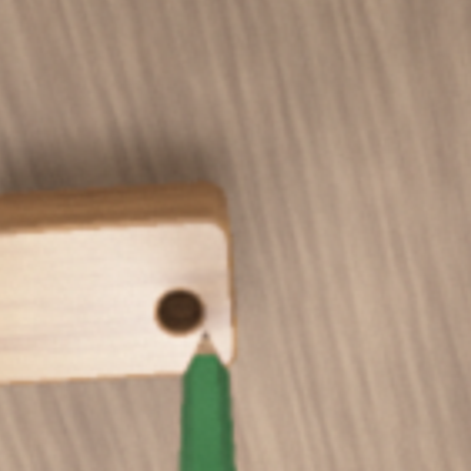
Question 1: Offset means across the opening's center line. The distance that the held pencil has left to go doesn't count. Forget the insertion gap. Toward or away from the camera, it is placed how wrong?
Too far away from the camera
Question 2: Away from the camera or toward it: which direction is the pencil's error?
Away from the camera.
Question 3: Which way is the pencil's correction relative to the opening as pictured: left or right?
Left
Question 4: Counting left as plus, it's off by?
-6 mm
